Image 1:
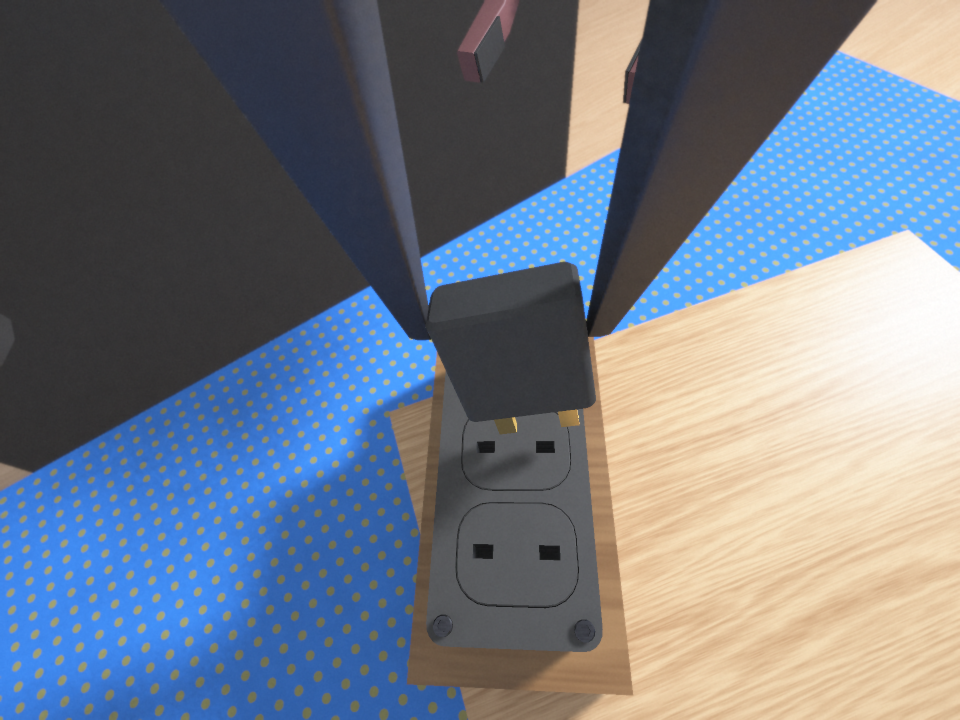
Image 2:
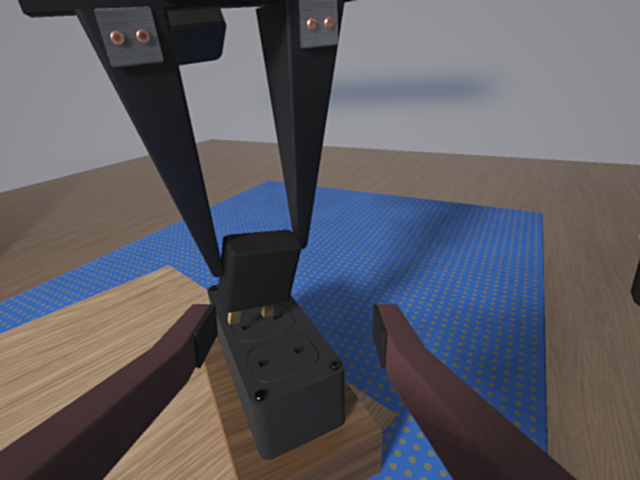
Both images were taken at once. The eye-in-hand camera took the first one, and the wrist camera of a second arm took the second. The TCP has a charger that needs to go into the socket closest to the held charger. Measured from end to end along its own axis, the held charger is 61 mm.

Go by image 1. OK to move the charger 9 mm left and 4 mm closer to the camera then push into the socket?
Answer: No. Tilt the charger's top 10° right and 14° closer to the camera, pivoting on its leading end. Then make that move, and slide it straight in.

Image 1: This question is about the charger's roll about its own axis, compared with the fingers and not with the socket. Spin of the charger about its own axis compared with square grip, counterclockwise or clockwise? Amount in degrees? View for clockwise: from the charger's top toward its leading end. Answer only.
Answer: 2° clockwise

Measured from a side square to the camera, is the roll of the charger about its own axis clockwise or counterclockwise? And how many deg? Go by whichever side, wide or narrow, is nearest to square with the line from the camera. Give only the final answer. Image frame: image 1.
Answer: 11° clockwise
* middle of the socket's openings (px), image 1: (515, 446)
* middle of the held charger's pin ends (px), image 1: (538, 426)
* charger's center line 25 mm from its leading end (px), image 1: (525, 380)
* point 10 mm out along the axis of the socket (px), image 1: (514, 437)
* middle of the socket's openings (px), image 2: (263, 321)
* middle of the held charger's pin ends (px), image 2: (250, 318)
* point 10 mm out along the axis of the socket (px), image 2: (261, 309)
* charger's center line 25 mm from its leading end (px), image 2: (255, 289)
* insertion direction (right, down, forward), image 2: [0.04, 0.91, 0.42]
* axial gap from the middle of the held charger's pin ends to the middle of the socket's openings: 9 mm
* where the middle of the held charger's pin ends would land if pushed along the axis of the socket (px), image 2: (252, 329)
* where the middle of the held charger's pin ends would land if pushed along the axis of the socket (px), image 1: (538, 435)

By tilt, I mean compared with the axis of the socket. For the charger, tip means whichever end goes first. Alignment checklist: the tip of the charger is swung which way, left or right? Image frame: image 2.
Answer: left

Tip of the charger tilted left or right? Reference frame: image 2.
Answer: Left

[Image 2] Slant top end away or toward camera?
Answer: away

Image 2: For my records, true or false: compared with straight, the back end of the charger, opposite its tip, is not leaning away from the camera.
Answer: True
